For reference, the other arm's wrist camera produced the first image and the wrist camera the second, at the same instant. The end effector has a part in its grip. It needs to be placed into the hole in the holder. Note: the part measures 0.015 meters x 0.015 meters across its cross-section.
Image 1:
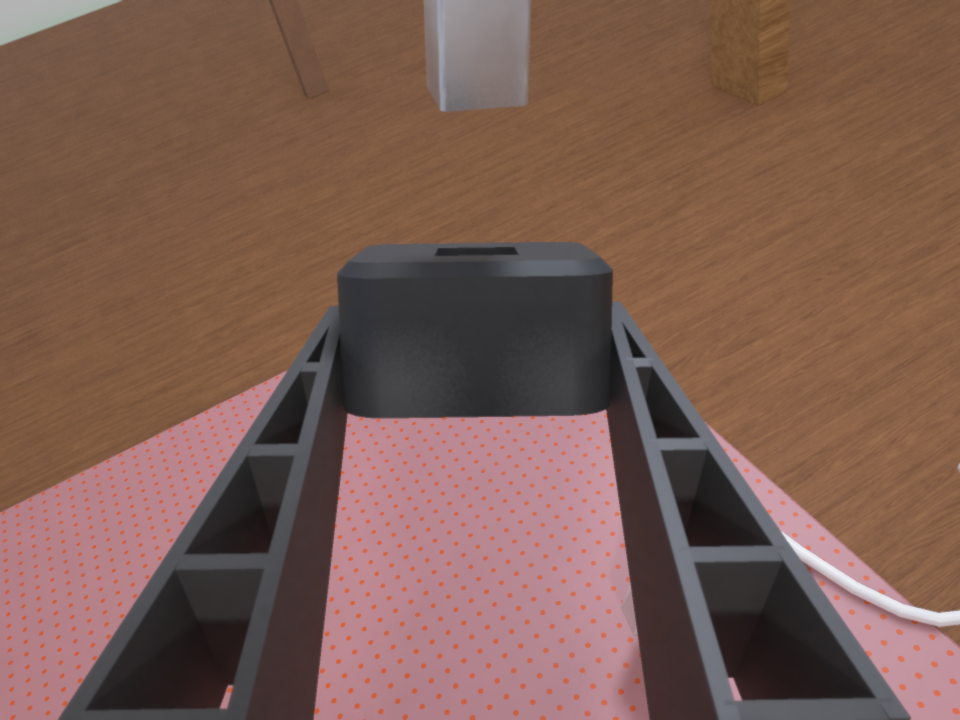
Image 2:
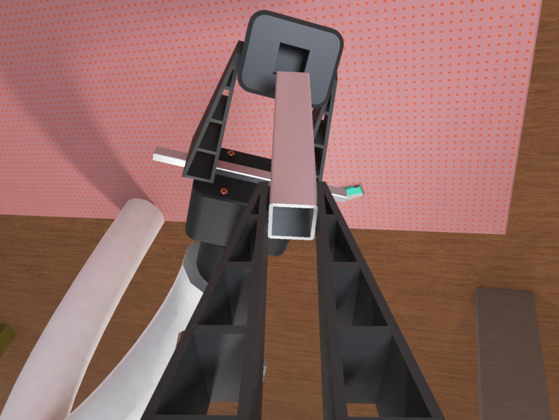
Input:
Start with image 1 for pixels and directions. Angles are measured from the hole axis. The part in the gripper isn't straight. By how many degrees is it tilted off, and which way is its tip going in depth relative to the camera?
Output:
23°, tip away from the camera

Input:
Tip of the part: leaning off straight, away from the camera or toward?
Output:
Away

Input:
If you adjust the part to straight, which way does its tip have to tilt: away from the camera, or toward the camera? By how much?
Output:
Toward the camera, 23 degrees

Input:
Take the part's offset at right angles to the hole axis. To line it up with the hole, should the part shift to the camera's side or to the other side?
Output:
the other side
